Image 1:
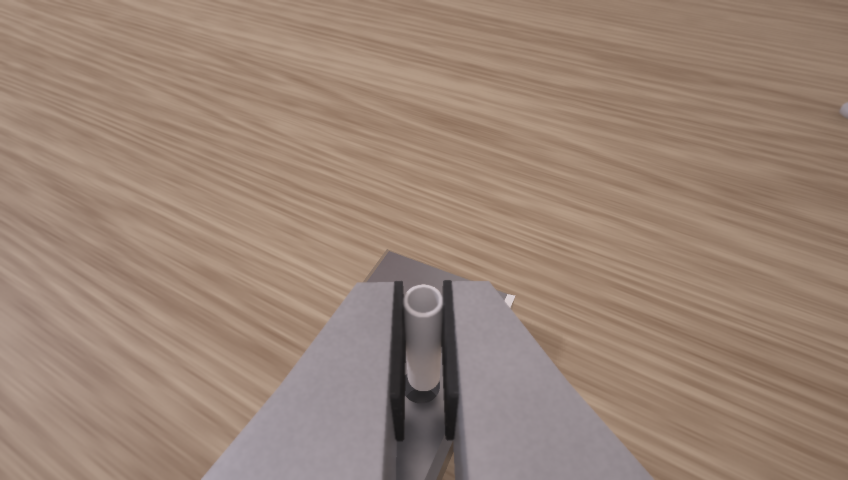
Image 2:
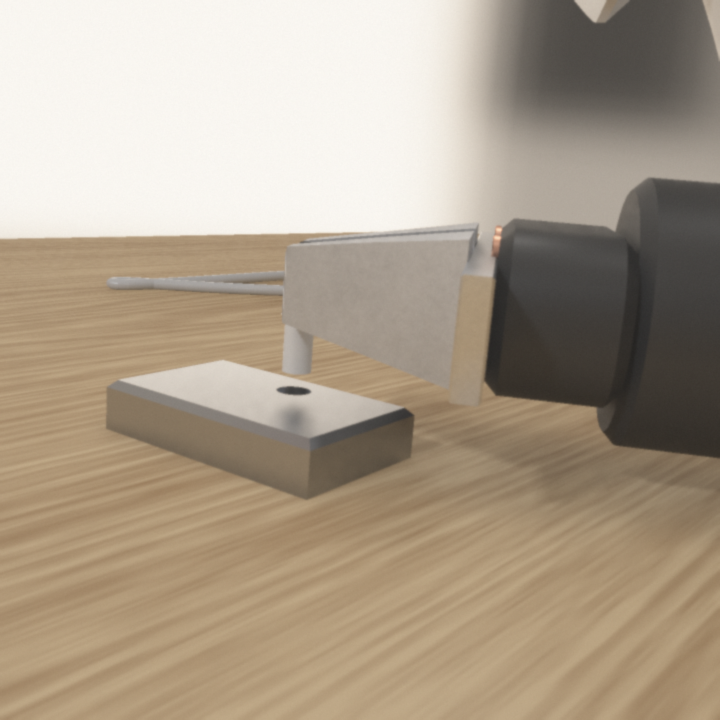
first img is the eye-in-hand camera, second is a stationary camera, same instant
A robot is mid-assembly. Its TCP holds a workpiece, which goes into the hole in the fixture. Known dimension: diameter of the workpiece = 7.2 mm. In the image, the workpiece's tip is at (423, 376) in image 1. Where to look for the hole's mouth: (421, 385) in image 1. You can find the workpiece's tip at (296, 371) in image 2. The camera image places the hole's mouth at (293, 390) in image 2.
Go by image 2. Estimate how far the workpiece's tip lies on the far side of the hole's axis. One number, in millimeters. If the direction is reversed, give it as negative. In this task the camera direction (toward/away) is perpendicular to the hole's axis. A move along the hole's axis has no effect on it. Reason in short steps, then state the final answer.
Image 2: tip at (296, 371), hole at (293, 390)
Image 1: tip at (423, 376), hole at (421, 385)
Let g be the gap along the axis, d the offset away from image 2's camera, and s the offset to the right in image 2
s ≈ 0.4 mm
In image 2 it looks 4.9 mm out along the axis: 0.97 g + 0.26 d = 4.9
In image 1 it looks 0.6 mm across the axis (right is positive): 0.98 d + 0.2 s = 0.6
Solving: g = 4.9 mm, d = 0.5 mm
=> 0.5

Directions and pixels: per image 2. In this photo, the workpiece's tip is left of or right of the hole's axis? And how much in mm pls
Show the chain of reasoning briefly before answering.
Tip at (296, 371), hole at (293, 390)
Gap along the axis ≈ 4.9 mm
Pushed straight in, it lands at (295, 390)
Its miss has a component of 1.5 px right
Scale that way ≈ 4.04 px/mm
Offset = 1.5 / 4.04 = 0.4 mm
=> right, 0.4 mm
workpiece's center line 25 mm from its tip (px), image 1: (423, 310)
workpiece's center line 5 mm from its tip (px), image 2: (297, 351)
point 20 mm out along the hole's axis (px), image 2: (299, 311)
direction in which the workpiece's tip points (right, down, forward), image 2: [-0.08, 0.97, 0.22]
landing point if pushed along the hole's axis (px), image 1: (423, 386)

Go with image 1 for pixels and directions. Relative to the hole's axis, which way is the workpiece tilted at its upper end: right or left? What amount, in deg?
0°

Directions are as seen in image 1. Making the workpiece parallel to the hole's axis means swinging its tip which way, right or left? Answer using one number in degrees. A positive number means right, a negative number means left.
0
